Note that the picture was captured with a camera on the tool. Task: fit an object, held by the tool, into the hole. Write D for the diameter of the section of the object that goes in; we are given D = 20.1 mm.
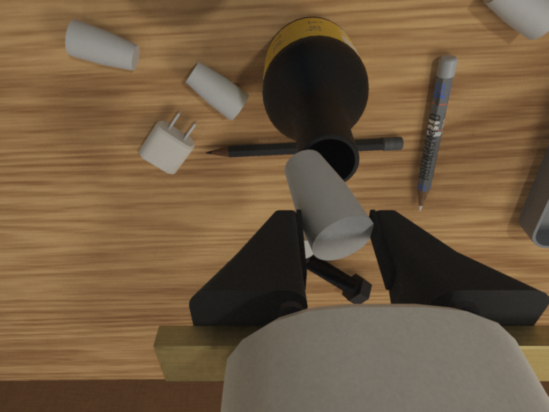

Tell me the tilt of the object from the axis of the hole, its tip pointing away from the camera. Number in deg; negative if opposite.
-12
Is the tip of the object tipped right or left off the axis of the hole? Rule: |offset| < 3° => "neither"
Left
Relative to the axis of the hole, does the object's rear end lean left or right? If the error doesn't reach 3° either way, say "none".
Right
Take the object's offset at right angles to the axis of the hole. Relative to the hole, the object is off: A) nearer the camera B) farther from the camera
A
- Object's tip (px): (303, 166)
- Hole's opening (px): (328, 162)
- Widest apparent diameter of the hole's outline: 54 px
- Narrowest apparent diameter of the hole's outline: 45 px
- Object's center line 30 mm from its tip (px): (334, 222)
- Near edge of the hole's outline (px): (325, 139)
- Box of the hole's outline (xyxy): [302, 139, 355, 184]
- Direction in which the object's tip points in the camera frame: [-0.29, -0.70, 0.66]
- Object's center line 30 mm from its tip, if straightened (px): (308, 215)
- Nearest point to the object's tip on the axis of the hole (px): (329, 167)
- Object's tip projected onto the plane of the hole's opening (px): (303, 161)
